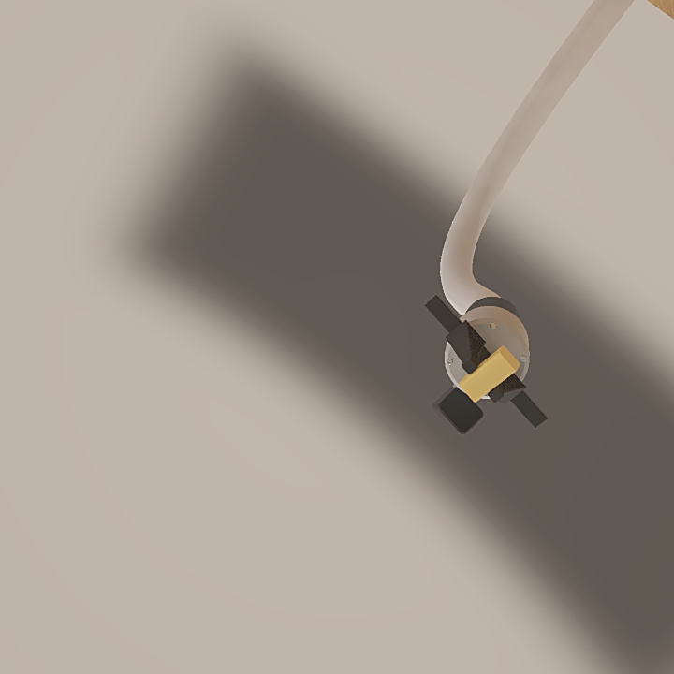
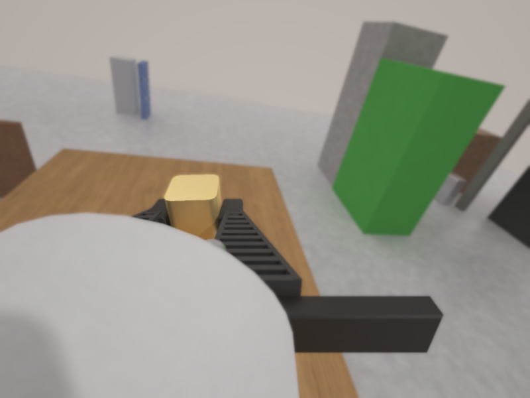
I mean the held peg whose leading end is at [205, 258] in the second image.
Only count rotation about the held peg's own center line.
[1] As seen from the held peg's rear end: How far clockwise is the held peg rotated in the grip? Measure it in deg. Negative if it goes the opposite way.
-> -5
